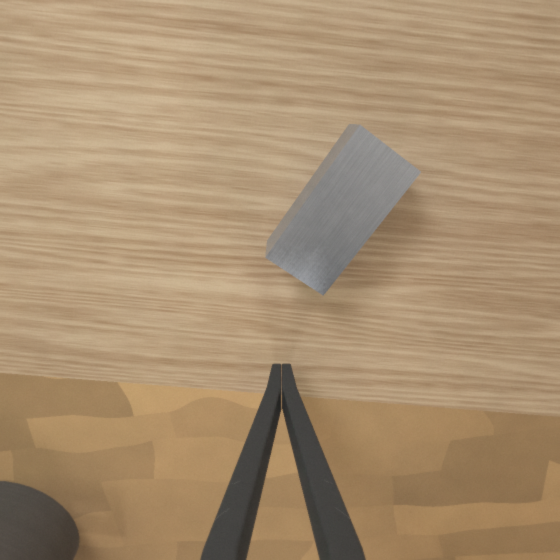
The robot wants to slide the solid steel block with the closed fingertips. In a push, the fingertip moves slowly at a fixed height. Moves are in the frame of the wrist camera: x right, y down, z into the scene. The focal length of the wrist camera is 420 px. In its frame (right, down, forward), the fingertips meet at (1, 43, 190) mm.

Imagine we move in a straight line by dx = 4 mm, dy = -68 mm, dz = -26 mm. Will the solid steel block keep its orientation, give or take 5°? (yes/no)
no

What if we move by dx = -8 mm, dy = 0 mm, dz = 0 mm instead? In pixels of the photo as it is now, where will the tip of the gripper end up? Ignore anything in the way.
(264, 375)

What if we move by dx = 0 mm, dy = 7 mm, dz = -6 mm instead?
(281, 394)
